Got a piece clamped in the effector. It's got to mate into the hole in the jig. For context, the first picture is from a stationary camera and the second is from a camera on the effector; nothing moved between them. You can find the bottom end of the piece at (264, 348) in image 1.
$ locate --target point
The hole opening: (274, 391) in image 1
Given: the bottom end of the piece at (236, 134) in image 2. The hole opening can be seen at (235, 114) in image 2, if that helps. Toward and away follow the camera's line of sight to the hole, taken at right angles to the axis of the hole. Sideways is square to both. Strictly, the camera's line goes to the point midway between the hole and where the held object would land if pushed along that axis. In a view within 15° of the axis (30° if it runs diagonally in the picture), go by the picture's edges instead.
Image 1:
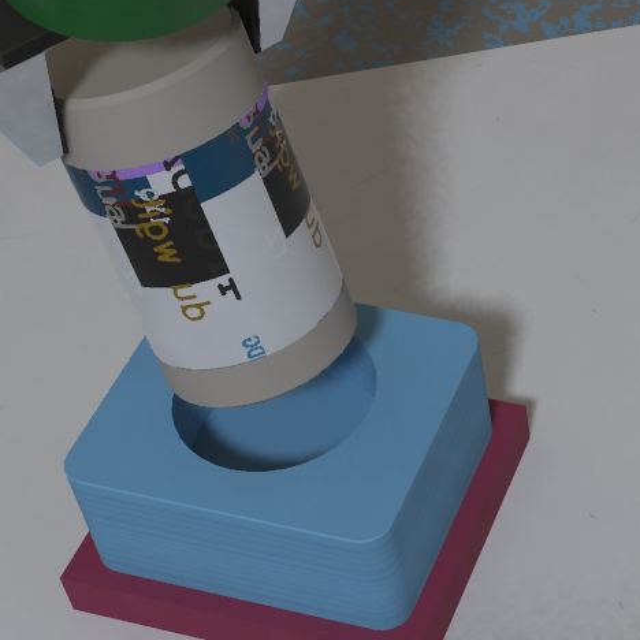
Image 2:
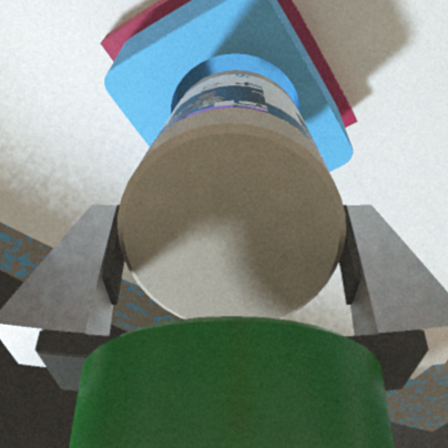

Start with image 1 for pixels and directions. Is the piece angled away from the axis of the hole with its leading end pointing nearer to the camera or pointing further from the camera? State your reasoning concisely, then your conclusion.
Leading end at (264, 348)
50 mm back along its center line: (207, 216)
If it were straight, that would be at (232, 233)
The difference has a component of 26.7 px further from the camera
At about 2.27 px/mm, that's 26.7 / 2.27 = 11.8 mm
Its back end leans asin(11.8 / 50) = 14° that way, so its leading end points nearer to the camera
=> Nearer
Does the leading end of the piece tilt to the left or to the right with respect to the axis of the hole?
Right
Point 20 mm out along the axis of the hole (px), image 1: (263, 349)
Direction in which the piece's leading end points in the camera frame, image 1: [0.21, 0.81, 0.55]
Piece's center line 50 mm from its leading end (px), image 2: (234, 168)
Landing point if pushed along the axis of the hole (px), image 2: (236, 114)
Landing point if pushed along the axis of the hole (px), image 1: (276, 390)
